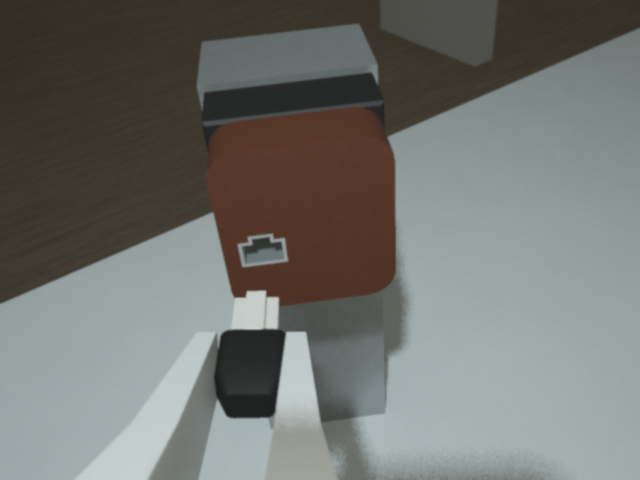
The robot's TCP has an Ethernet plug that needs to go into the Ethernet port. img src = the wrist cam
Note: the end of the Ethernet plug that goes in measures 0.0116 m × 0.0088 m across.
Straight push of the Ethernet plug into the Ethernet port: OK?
No. Swing the Ethernet plug's rear end 5° right and 4° to the far side, pivoting on its leading end. Twist it 5° counterclockwise, as seen from its rear end. Move the Ethernet plug 2.3 mm right and 0.9 mm to the far side. Then slide it straight in.
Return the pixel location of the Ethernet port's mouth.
(263, 252)
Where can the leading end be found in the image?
(257, 306)
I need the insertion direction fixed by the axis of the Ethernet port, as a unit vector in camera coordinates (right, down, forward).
[-0.11, -0.61, 0.78]
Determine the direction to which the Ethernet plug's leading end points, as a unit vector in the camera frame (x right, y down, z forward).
[-0.03, -0.56, 0.83]
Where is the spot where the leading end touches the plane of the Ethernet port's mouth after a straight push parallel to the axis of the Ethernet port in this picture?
(255, 250)
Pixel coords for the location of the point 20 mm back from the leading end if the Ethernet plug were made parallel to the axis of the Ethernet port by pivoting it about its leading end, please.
(259, 362)
